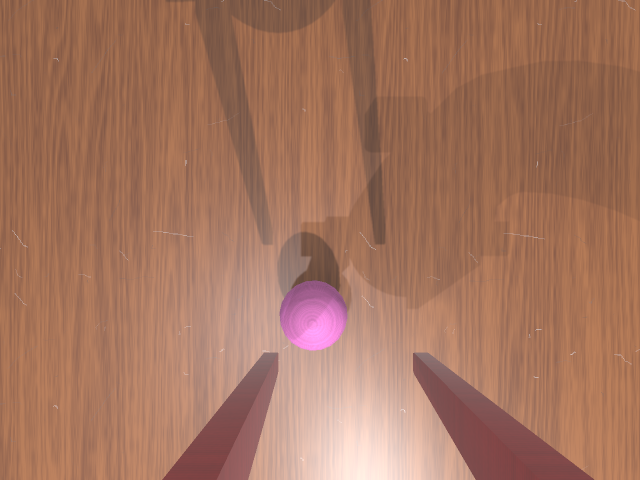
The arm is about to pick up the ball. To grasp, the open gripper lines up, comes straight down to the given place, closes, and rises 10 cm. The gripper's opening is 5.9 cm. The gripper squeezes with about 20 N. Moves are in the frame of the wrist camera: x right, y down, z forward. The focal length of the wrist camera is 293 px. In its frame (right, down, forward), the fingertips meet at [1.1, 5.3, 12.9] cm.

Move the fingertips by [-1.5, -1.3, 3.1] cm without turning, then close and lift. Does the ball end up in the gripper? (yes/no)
yes

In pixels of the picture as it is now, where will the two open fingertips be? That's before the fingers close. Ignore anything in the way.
[258, 315] and [367, 315]

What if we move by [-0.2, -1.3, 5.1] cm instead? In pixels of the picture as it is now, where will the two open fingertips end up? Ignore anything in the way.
[286, 305] and [382, 305]

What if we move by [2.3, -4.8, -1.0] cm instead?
[332, 254] and [478, 253]

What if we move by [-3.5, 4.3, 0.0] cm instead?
[197, 459] and [331, 459]

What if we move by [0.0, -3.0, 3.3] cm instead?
[286, 283] and [394, 283]

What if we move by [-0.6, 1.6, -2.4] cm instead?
[253, 433] and [418, 433]
